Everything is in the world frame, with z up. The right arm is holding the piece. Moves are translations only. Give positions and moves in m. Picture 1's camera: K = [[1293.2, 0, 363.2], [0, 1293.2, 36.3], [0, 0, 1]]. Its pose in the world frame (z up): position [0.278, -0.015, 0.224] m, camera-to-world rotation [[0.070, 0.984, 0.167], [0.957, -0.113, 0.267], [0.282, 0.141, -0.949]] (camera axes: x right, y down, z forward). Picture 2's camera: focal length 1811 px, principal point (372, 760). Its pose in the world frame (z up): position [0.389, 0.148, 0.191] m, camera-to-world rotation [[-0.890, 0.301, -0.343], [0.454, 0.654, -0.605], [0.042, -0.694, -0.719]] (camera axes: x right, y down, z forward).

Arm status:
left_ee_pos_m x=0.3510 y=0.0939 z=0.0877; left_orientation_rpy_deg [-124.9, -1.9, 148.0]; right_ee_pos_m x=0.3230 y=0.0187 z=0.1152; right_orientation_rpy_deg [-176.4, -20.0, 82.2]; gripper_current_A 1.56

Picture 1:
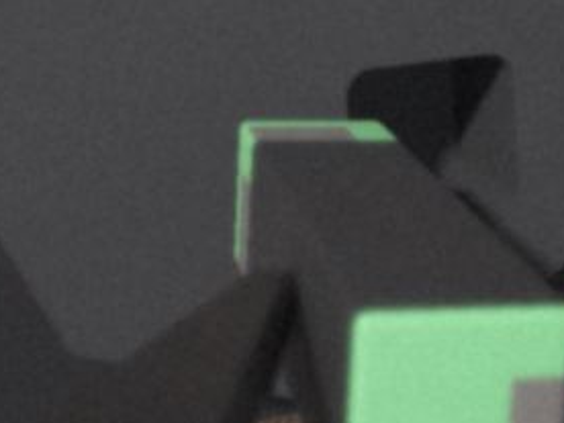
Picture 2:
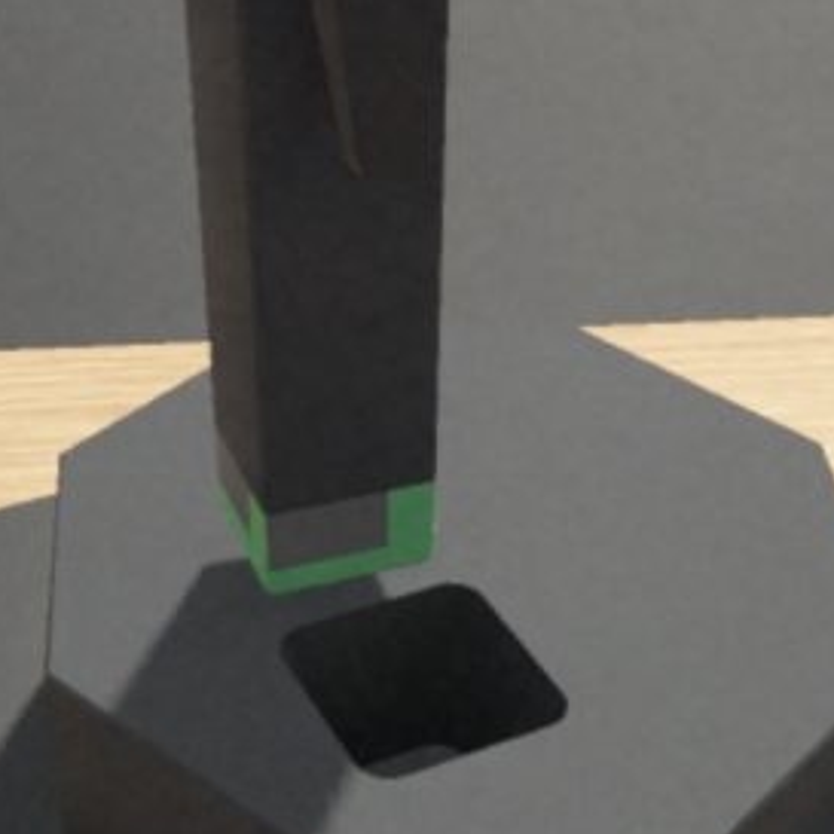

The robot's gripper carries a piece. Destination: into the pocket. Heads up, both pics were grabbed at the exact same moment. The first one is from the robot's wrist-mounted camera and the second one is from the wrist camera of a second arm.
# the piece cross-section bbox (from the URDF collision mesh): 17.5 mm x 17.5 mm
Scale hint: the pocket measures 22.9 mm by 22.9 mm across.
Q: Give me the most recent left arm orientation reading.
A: [-124.9, -1.9, 148.0]
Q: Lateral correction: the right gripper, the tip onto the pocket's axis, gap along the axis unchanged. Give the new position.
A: x=0.3213 y=0.0371 z=0.1152
